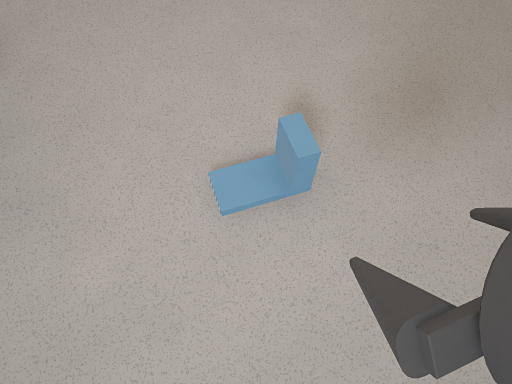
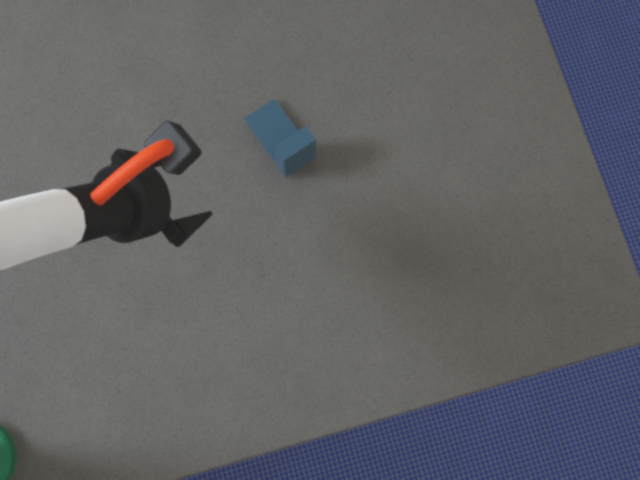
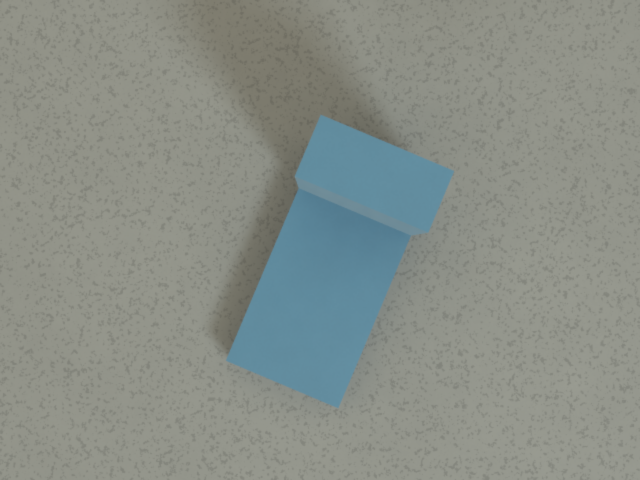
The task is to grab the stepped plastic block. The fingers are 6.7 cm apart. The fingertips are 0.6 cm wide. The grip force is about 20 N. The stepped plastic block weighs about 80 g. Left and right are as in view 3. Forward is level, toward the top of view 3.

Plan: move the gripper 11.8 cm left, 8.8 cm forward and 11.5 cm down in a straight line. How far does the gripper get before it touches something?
About 14.2 cm
